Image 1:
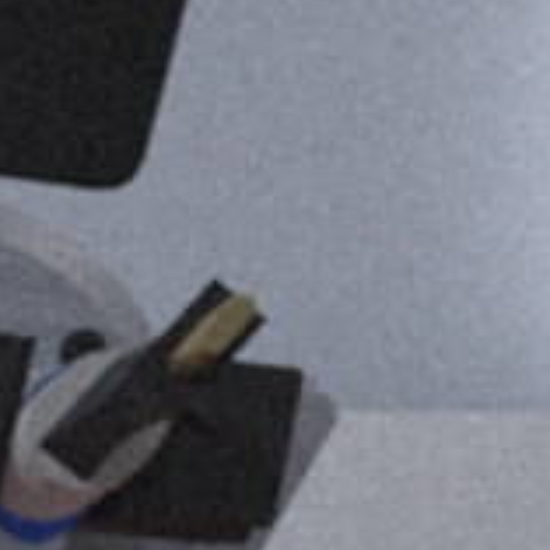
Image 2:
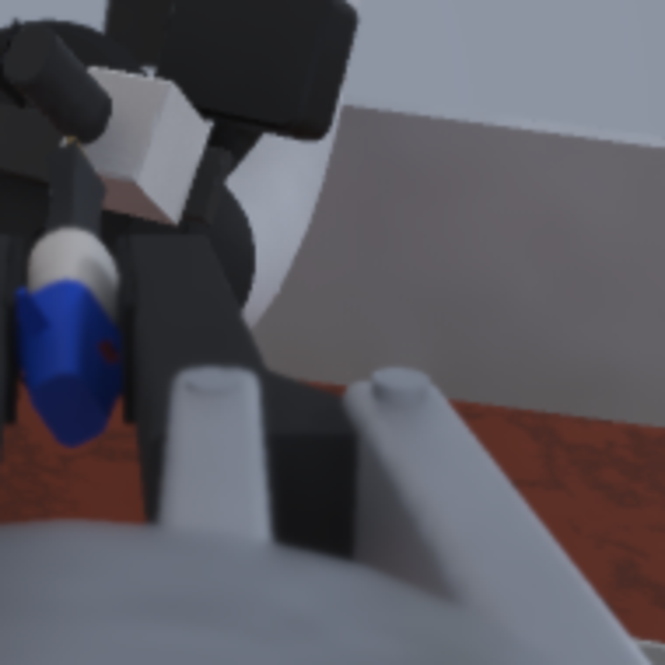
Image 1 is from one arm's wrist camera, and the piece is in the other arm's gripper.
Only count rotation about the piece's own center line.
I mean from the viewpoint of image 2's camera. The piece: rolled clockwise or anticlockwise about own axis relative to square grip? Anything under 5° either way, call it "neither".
anticlockwise
